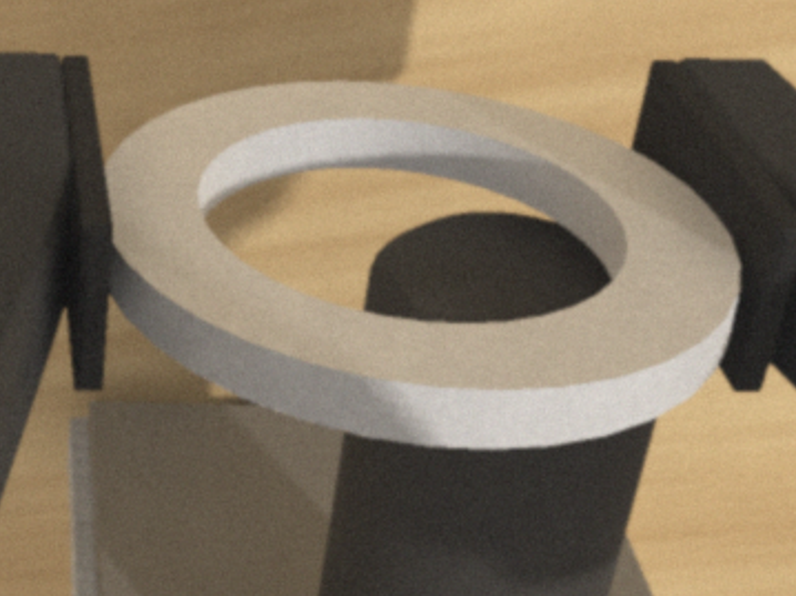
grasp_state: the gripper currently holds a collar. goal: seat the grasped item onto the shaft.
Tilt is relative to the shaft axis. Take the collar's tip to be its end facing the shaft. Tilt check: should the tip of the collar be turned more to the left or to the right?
left
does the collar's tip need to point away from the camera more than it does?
yes
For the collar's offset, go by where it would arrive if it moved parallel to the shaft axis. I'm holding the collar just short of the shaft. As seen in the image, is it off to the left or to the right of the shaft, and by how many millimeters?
To the left, 10.0 mm
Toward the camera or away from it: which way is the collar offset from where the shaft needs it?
Toward
